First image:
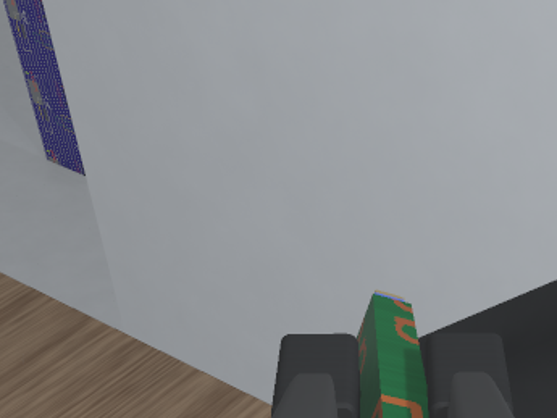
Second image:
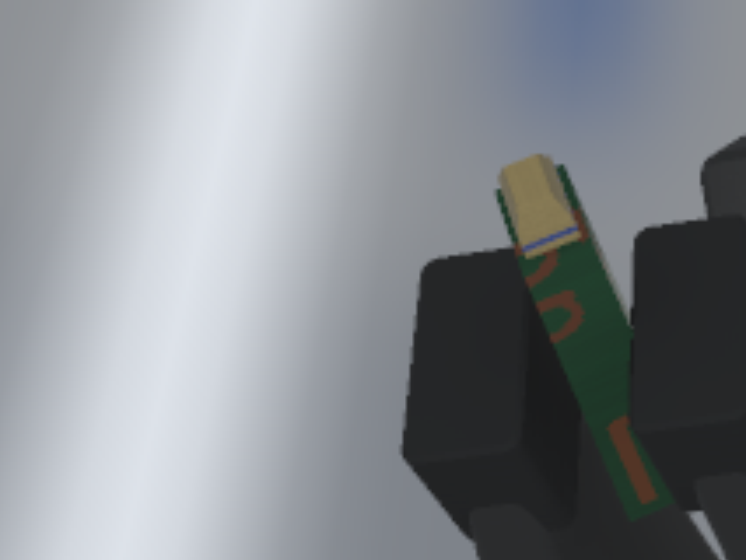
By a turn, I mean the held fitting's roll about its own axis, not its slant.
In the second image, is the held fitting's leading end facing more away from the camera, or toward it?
toward
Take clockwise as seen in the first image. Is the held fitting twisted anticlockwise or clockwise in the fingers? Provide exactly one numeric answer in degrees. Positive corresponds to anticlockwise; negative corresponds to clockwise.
-19
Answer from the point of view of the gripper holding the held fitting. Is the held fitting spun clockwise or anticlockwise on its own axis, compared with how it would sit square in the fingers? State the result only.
clockwise
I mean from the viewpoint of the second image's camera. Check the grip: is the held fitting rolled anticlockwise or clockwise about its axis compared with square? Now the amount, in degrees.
19° anticlockwise
